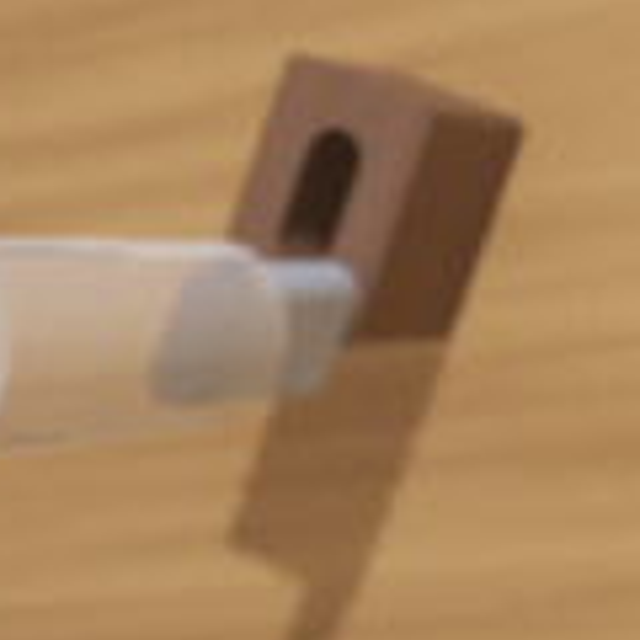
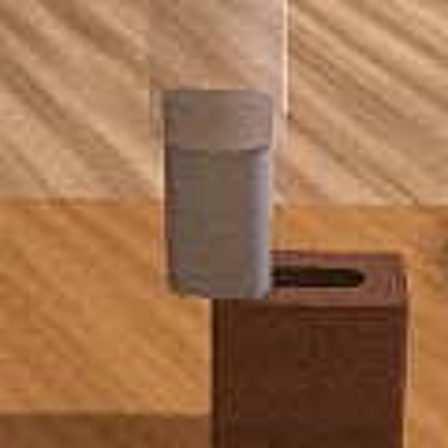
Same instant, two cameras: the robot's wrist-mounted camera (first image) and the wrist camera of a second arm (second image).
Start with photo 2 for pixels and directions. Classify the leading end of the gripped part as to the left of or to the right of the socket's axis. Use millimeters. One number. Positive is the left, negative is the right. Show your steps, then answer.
Leading end at [218, 290], socket at [310, 277]
Gap along the axis ≈ 0.2 mm
Pushed straight in, it lands at [218, 292]
Its miss has a component of 91.6 px to the left
Scale that way ≈ 11.14 px/mm
Offset = 91.6 / 11.14 = 8.2 mm
=> 8.2
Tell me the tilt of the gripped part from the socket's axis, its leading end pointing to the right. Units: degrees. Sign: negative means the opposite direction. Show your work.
Leading end at [218, 290]
20 mm back along its center line: [217, 75]
If it were straight, that would be at [218, 76]
The difference has a component of 0.8 px to the left
At about 11.85 px/mm, that's 0.8 / 11.85 = 0.1 mm
Its back end leans asin(0.1 / 20) = 0° that way
=> 0
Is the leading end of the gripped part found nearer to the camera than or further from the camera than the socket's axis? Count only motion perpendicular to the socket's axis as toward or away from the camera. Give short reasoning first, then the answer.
Photo 2: leading end at [218, 290], socket at [310, 277]
Photo 1: leading end at [322, 329], socket at [319, 198]
Let g be the gap along the axis, d the offset away from photo 2's camera, and s the offset to the right in photo 2
s ≈ -8.2 mm
In photo 2 it looks -1.4 mm out along the axis: 0.91 g + 0.41 d + 0.01 s = -1.4
In photo 1 it looks -0.7 mm out along the axis: 0.44 g + 0.86 d - 0.27 s = -0.7
Solving: g = 0.1 mm, d = -3.4 mm
=> Nearer
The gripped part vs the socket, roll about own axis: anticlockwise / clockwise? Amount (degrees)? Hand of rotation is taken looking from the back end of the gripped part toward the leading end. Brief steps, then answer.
Across its leading end, its midline runs from [171, 289] to [264, 291]
Matched to the socket, that would run from [171, 290] to [264, 291]
So it's rolled about 2° clockwise
=> 2 degrees clockwise
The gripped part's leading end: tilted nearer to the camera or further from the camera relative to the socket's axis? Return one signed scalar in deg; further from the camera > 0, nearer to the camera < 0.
0
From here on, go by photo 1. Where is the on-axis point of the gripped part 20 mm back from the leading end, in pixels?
[174, 337]
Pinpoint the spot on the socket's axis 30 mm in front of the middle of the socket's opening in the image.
[86, 184]
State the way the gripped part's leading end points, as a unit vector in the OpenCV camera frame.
[0.47, 0.00, 0.88]
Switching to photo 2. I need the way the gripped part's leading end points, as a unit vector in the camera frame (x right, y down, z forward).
[-0.05, 0.89, 0.46]
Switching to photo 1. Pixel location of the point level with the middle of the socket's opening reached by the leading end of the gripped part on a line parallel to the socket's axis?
[323, 329]
